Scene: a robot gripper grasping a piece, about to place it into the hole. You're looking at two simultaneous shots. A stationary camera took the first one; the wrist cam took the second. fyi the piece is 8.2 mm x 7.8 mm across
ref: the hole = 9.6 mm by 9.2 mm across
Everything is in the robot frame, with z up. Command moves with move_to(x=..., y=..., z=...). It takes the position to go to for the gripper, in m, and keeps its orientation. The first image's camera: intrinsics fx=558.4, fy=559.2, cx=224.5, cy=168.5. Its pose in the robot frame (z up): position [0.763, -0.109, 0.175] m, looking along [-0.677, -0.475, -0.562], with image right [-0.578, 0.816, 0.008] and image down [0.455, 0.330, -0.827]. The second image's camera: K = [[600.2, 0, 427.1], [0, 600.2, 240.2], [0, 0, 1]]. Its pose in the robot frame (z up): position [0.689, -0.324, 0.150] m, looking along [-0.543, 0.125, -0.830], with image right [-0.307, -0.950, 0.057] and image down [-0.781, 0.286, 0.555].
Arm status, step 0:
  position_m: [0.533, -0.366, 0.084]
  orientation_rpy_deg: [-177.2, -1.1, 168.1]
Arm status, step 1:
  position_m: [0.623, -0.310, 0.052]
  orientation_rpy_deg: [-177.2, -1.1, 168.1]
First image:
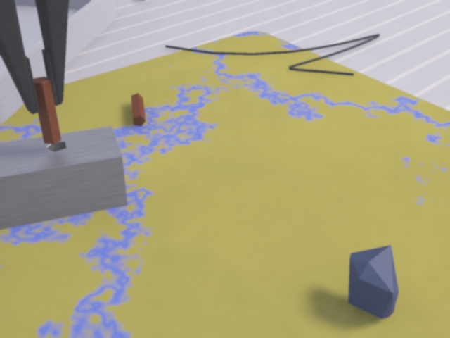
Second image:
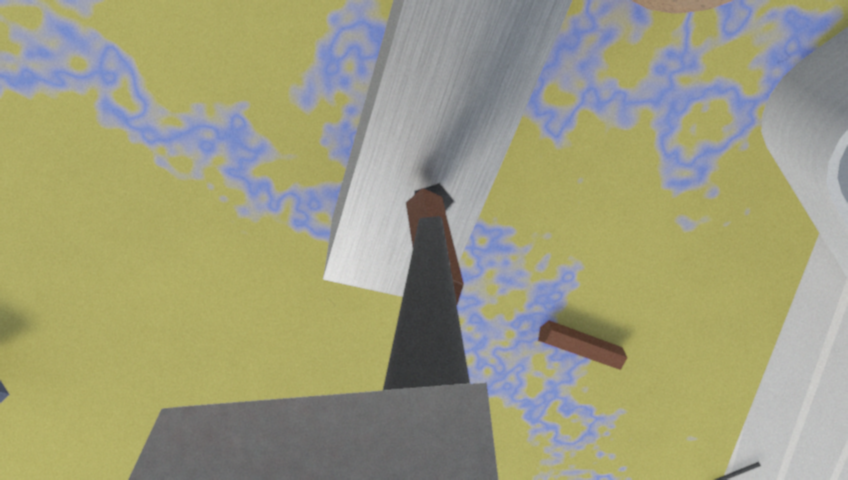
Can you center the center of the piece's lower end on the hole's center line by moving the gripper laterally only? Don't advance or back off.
move_to(x=0.620, y=-0.311, z=0.052)
